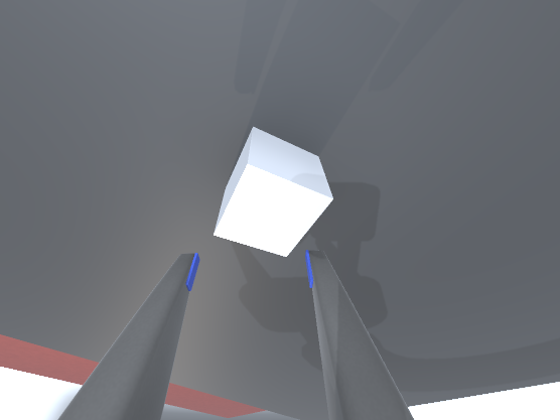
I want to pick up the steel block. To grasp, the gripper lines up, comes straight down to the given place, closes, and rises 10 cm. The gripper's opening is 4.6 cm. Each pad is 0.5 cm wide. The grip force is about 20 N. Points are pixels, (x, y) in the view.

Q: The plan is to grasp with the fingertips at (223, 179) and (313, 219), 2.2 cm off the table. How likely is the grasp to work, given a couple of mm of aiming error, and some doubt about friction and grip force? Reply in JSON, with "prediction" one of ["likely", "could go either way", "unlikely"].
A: {"prediction": "likely"}
